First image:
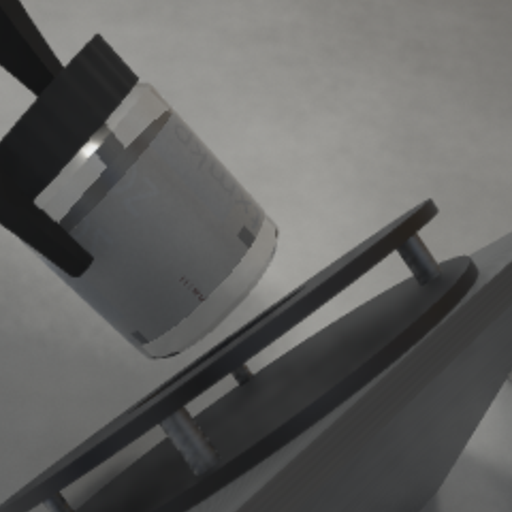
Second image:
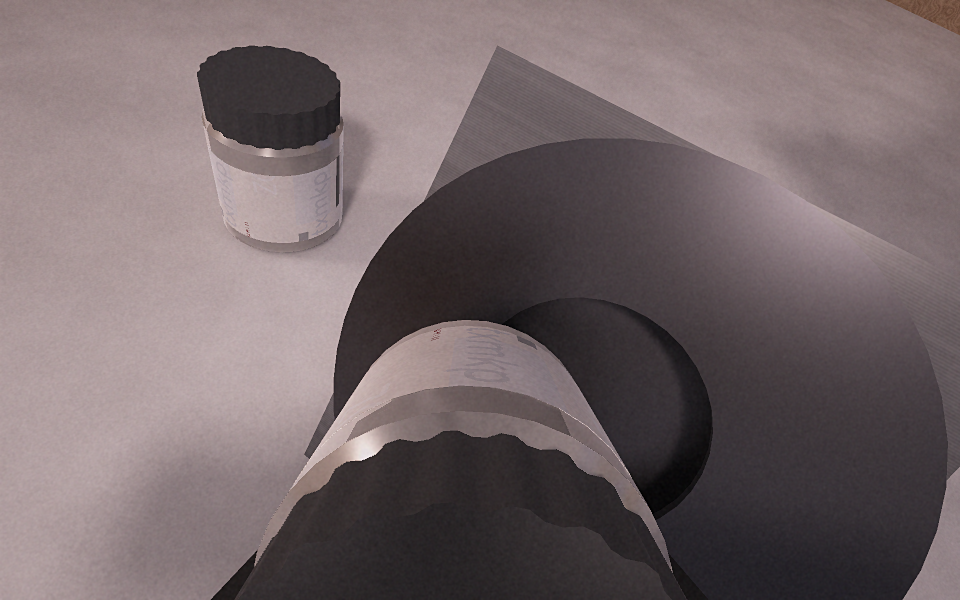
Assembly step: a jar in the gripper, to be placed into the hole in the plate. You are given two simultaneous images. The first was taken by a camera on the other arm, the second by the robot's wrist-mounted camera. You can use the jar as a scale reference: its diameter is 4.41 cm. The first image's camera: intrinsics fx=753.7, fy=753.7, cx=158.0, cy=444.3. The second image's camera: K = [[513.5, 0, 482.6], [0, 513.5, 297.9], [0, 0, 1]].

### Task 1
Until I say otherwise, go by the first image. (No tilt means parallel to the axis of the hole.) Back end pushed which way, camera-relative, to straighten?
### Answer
Away from the camera.
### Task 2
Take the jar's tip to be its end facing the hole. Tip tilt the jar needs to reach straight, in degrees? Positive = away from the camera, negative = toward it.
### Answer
-18°
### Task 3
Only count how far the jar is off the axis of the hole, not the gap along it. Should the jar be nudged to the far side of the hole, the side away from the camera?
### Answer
No
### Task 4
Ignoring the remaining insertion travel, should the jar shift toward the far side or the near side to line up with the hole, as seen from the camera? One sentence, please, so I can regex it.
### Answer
It should shift toward the near side.
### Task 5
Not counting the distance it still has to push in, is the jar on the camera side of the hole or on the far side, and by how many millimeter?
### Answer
On the far side, 17.9 mm.
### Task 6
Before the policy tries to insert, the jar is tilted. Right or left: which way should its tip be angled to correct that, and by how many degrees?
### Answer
Left, 9 degrees
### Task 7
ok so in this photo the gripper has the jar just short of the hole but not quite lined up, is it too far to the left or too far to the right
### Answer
too far to the right
